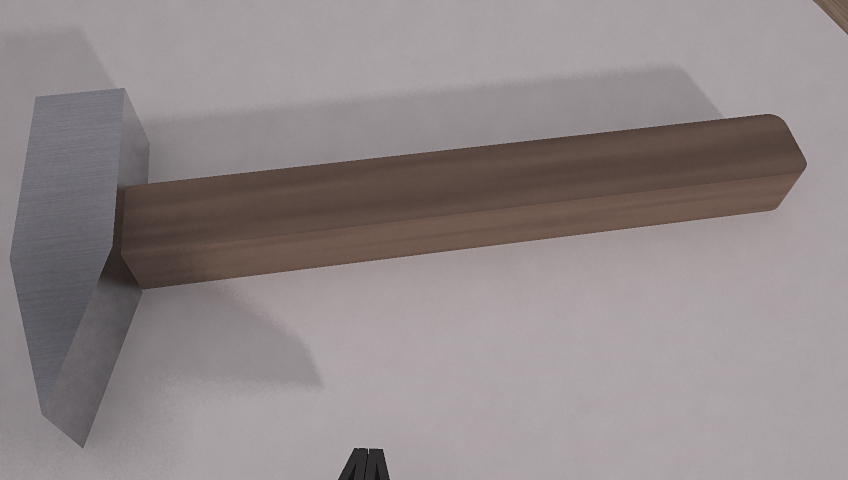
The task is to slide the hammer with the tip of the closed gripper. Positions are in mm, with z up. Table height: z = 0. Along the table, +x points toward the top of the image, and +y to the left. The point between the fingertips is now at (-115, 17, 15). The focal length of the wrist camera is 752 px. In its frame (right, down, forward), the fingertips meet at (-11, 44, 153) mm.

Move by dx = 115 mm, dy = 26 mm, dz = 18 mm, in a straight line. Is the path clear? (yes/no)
yes
